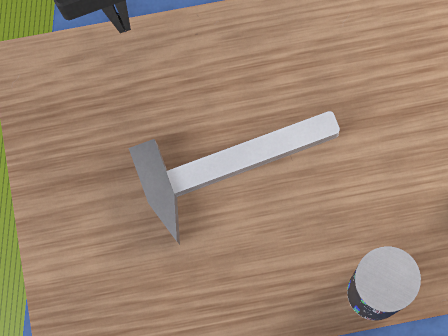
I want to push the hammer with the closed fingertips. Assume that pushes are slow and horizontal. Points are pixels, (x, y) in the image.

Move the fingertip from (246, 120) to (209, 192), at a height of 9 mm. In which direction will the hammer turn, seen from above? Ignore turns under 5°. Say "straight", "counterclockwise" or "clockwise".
clockwise
